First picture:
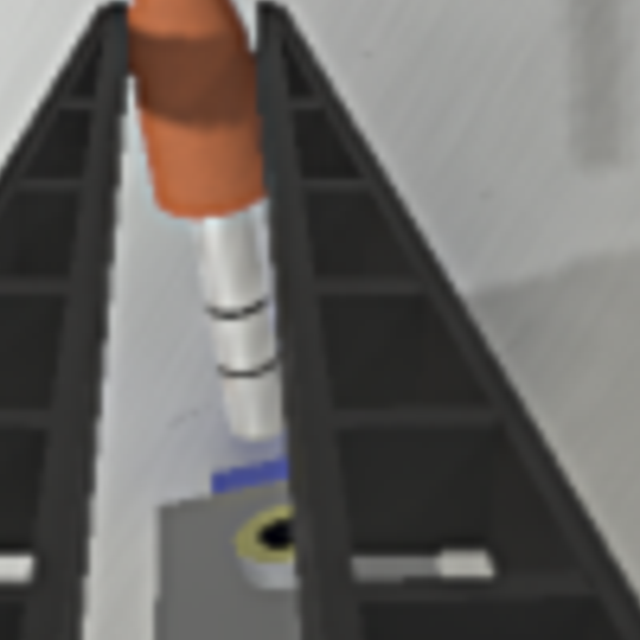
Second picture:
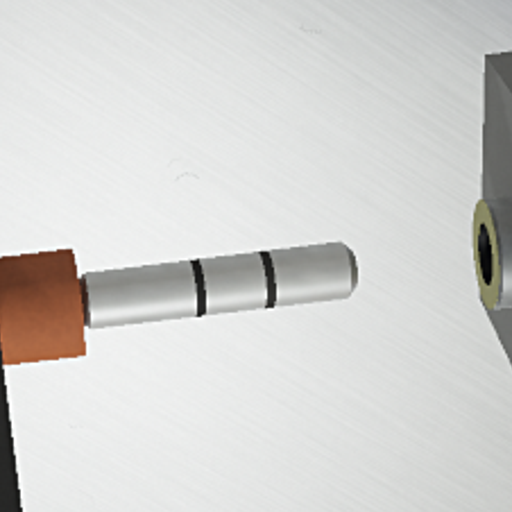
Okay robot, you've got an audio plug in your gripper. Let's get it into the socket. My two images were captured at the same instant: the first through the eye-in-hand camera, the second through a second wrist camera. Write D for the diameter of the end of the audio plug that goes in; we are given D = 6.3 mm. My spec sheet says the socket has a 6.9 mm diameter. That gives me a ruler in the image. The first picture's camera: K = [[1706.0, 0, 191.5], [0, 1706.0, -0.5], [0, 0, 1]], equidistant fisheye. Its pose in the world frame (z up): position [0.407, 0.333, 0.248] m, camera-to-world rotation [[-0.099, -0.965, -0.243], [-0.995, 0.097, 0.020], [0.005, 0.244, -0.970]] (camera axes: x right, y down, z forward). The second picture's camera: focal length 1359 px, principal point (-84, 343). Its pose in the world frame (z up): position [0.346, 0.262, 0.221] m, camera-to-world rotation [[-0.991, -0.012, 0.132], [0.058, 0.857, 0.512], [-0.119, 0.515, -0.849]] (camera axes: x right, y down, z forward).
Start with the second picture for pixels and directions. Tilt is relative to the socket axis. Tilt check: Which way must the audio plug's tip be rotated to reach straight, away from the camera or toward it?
The tip must be rotated 8.0° toward the camera.
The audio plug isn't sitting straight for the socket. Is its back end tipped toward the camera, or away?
Toward
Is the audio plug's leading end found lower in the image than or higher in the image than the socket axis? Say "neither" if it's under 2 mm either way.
neither
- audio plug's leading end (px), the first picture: (260, 428)
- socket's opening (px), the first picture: (287, 532)
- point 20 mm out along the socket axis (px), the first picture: (249, 379)
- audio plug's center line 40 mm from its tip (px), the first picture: (197, 98)
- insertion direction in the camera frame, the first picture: [0.23, 0.94, 0.24]
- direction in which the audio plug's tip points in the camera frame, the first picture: [0.17, 0.92, 0.36]
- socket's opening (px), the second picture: (485, 254)
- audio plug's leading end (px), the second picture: (352, 269)
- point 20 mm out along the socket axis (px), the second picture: (293, 274)
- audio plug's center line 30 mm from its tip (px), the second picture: (78, 302)
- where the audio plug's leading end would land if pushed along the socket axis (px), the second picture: (485, 255)
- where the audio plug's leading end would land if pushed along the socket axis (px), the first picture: (286, 533)
